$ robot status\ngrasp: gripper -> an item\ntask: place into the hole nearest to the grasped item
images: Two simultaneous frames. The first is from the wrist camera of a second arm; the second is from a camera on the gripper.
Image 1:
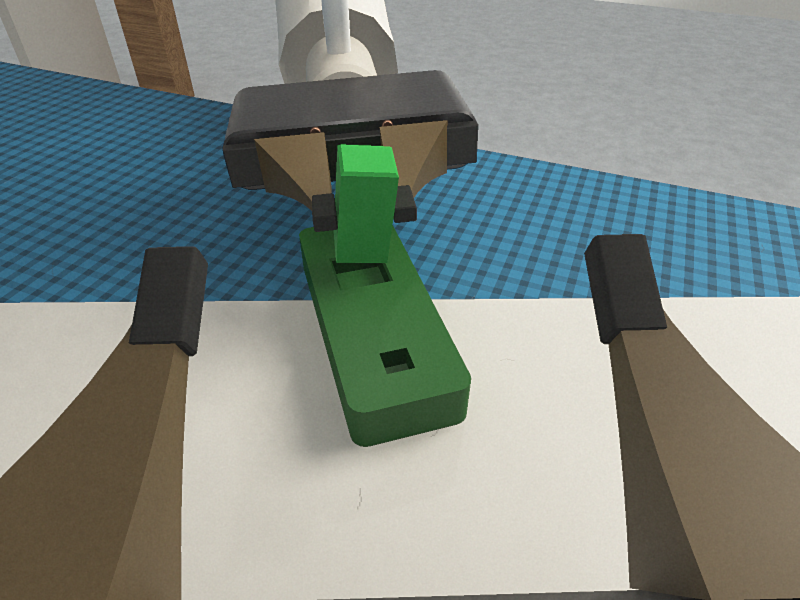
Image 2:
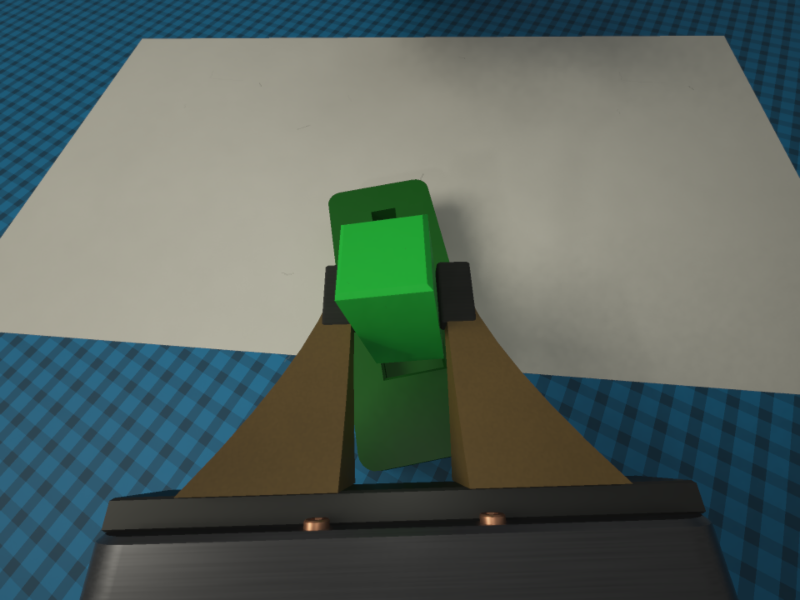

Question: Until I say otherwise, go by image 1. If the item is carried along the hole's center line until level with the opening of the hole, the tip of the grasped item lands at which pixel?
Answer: (360, 269)

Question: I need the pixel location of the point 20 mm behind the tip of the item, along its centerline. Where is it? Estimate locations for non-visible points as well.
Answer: (362, 211)

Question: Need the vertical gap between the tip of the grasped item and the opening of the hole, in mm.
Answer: 11.6 mm

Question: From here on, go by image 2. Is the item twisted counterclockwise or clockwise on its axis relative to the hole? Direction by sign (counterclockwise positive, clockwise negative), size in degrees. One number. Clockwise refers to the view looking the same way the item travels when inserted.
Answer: -9

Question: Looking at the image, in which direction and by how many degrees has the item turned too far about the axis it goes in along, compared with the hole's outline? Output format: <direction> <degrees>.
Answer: clockwise 9

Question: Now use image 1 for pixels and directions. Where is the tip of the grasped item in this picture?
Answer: (359, 248)

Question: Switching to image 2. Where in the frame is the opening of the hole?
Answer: (410, 342)

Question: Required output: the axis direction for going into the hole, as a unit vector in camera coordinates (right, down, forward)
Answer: [0.05, 0.43, 0.90]

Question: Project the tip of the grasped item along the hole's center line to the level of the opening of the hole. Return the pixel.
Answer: (410, 342)

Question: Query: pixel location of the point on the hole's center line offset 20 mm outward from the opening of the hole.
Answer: (408, 322)

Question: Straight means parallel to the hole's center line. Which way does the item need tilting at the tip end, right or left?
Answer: Left

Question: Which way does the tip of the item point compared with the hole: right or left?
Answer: Right

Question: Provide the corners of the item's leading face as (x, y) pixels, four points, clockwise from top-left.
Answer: (381, 308), (435, 303), (440, 356), (381, 361)

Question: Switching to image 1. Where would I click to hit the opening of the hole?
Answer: (360, 269)

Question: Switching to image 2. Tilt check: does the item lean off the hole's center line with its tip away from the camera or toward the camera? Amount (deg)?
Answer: Toward, 4°

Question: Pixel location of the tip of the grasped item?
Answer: (409, 331)

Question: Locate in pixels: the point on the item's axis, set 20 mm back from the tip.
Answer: (399, 303)

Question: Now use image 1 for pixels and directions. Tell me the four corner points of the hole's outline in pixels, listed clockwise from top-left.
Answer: (331, 259), (377, 251), (390, 279), (341, 288)

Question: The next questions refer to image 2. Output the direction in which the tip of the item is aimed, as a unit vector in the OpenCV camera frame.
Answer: [0.16, 0.48, 0.86]
